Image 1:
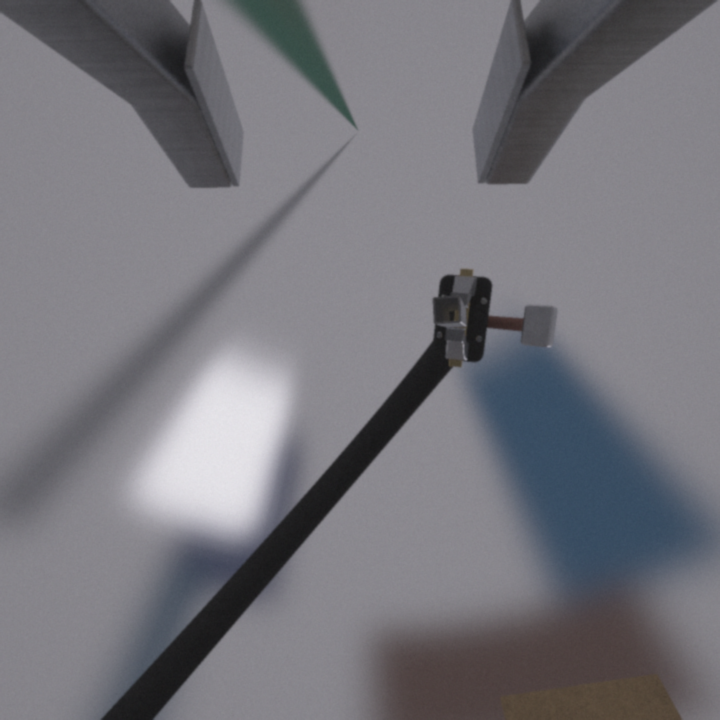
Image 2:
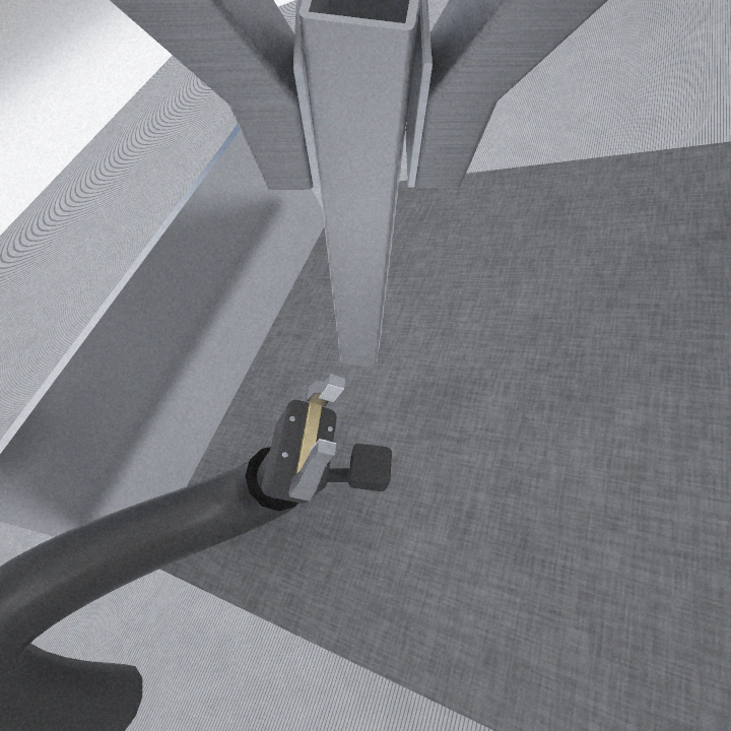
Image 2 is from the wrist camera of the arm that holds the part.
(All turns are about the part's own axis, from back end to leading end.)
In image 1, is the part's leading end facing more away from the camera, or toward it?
Toward

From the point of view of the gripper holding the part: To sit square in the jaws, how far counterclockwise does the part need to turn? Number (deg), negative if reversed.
+9.3

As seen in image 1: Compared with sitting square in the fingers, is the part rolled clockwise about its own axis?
No

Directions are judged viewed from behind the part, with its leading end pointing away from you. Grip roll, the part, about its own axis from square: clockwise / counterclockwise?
Clockwise

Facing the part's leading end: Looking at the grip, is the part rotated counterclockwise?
Yes
